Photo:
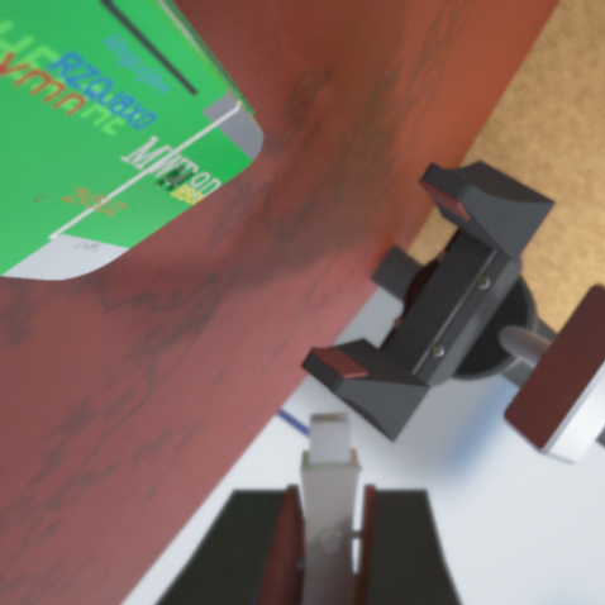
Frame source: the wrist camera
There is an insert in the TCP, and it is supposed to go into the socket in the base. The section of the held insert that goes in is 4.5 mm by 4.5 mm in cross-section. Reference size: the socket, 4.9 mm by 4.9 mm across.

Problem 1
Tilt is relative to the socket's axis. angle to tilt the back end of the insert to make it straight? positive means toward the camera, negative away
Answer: +10°
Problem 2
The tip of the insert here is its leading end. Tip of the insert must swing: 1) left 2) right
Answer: 1
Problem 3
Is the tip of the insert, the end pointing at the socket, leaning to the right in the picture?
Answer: Yes
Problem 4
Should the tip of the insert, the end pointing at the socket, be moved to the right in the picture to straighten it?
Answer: No
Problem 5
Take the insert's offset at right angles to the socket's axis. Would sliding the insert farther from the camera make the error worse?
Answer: No
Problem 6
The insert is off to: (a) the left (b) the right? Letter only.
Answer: a
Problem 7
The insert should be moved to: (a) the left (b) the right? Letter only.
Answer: b
